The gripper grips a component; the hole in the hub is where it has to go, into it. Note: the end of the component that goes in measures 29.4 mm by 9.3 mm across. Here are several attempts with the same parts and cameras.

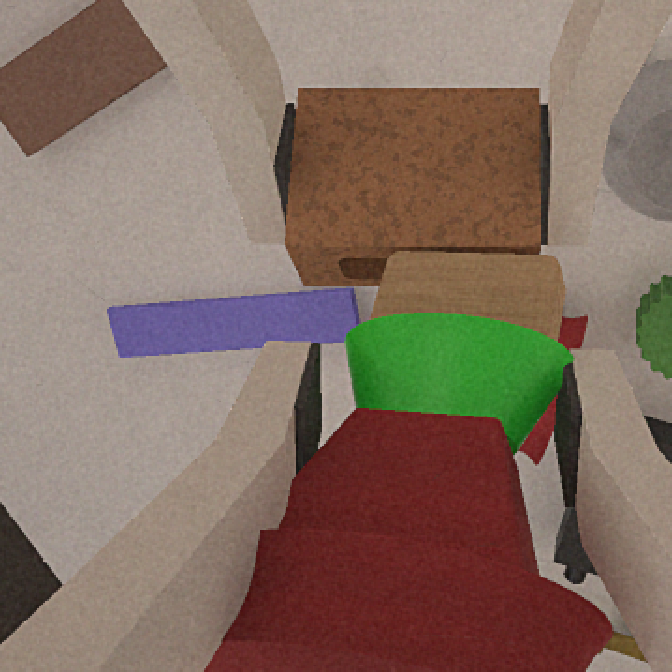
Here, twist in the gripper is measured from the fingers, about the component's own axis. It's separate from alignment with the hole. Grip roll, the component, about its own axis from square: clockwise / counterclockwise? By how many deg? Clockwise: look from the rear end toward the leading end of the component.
counterclockwise, 14°
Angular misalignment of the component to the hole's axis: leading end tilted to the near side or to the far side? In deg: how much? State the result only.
far side, 15°
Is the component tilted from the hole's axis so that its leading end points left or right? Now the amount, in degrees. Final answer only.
right, 11°
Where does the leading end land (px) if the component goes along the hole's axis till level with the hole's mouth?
[477, 252]

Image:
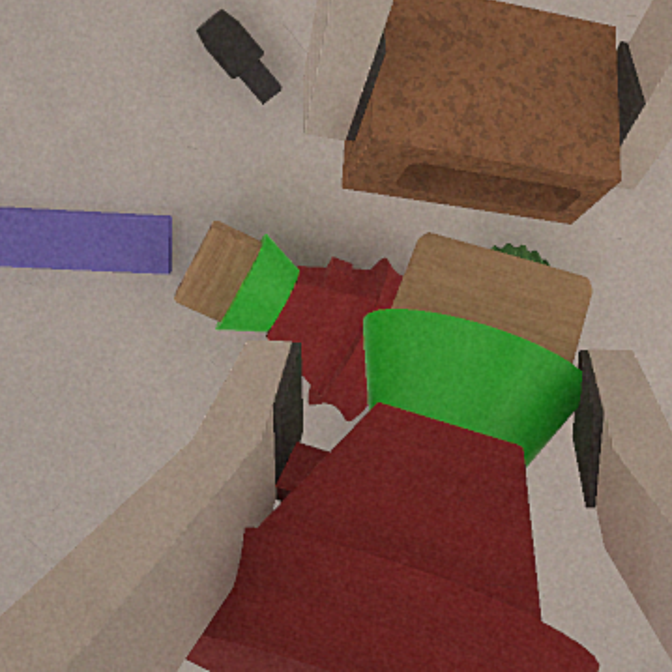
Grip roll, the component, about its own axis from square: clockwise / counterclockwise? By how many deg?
clockwise, 1°
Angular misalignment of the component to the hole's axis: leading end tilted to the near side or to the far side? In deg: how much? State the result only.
far side, 11°
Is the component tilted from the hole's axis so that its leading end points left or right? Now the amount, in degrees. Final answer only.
right, 15°
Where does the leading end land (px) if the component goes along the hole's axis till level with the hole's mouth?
[505, 191]

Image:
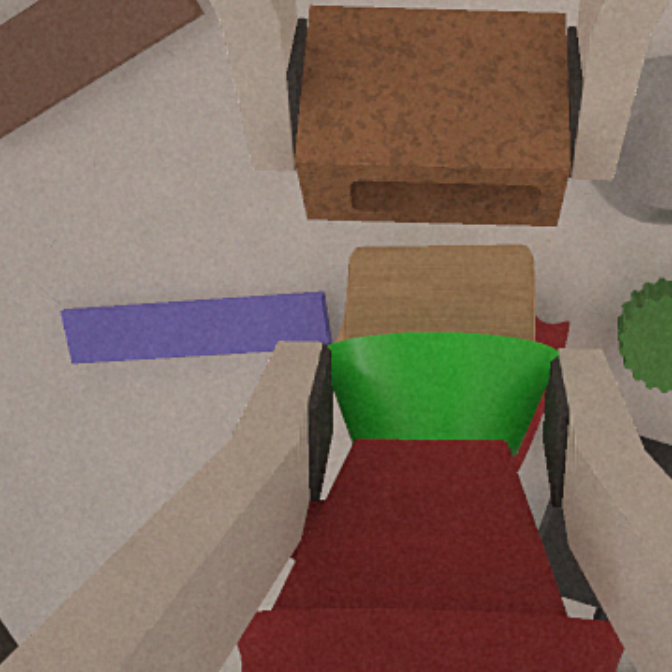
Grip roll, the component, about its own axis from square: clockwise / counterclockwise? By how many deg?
counterclockwise, 7°
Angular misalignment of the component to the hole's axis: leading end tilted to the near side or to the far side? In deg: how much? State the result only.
near side, 2°
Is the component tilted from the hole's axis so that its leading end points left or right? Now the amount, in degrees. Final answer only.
right, 1°
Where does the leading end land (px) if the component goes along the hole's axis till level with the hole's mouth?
[444, 207]

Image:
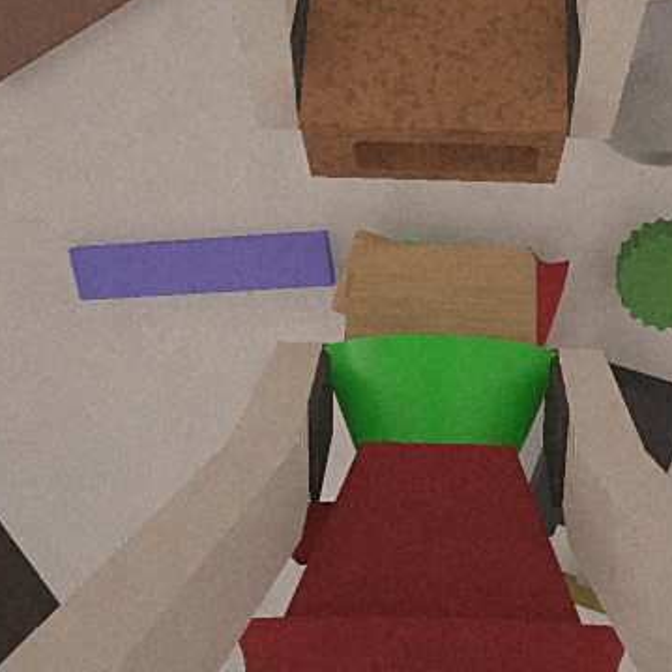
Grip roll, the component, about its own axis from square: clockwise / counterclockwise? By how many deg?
0°
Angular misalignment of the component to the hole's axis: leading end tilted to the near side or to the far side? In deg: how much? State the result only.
0°
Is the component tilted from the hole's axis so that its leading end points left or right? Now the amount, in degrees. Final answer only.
0°
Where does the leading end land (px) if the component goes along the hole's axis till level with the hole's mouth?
[445, 157]

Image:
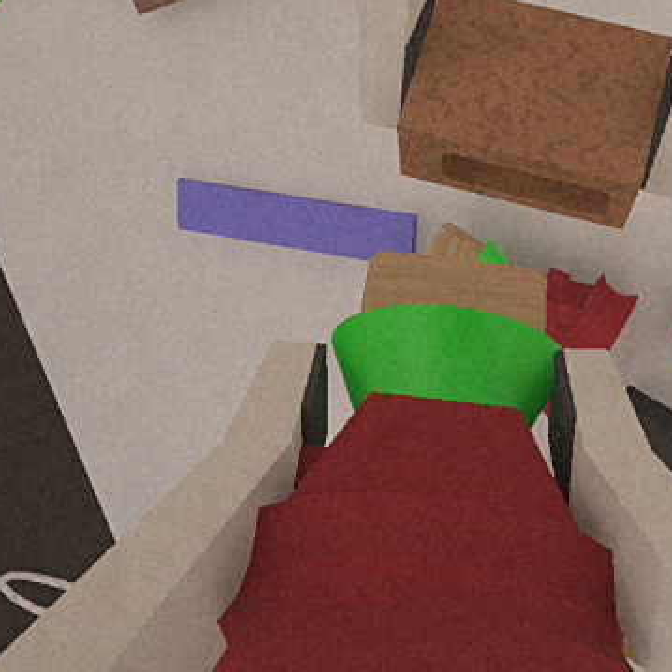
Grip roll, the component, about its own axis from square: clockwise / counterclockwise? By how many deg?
clockwise, 4°
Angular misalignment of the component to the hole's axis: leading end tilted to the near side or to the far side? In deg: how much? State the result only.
far side, 25°
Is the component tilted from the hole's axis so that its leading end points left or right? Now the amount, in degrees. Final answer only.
left, 7°
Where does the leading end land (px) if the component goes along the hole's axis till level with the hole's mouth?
[487, 166]

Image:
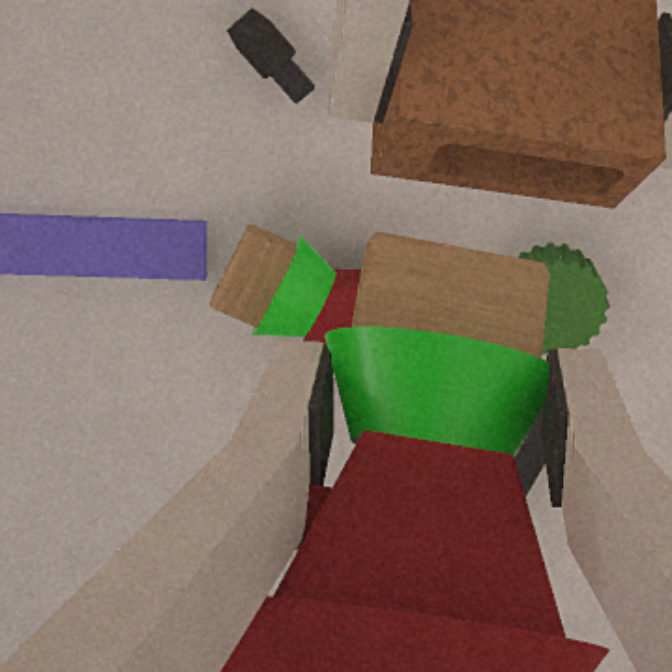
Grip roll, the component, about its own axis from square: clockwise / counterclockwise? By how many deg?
clockwise, 10°
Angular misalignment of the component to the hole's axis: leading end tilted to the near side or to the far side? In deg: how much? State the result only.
far side, 1°
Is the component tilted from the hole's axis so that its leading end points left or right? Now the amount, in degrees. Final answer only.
right, 6°
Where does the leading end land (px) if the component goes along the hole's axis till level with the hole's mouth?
[458, 190]

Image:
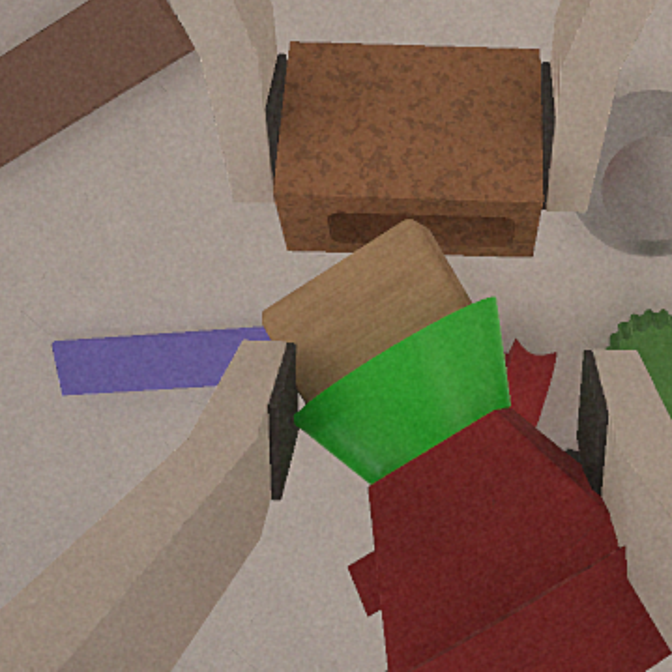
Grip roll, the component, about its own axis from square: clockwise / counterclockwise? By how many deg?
counterclockwise, 16°
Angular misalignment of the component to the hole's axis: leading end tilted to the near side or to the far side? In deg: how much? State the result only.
near side, 10°
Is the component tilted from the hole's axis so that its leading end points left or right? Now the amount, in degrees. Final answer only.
left, 32°
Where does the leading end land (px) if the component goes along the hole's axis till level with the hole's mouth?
[346, 215]

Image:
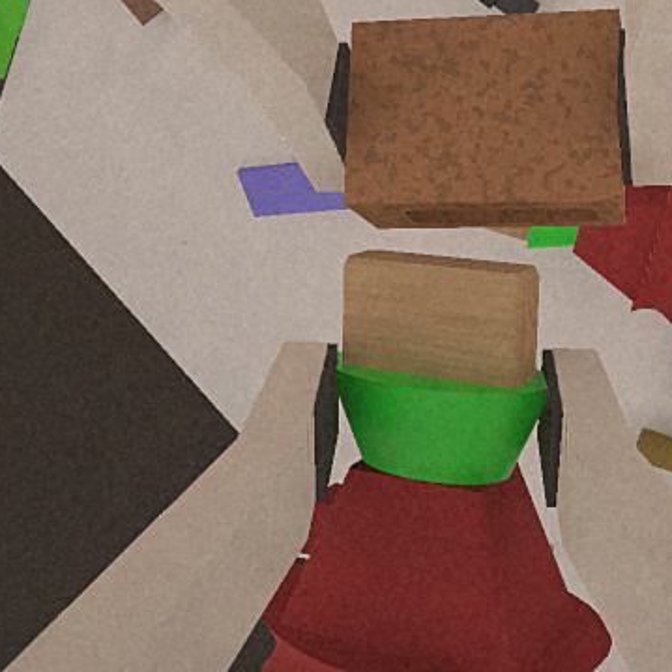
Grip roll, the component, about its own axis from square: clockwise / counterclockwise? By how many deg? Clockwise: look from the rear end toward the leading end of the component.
counterclockwise, 24°
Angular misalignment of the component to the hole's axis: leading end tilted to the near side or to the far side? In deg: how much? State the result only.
near side, 19°
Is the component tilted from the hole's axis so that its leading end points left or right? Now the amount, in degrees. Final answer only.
right, 1°
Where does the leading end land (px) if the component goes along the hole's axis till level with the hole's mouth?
[442, 202]
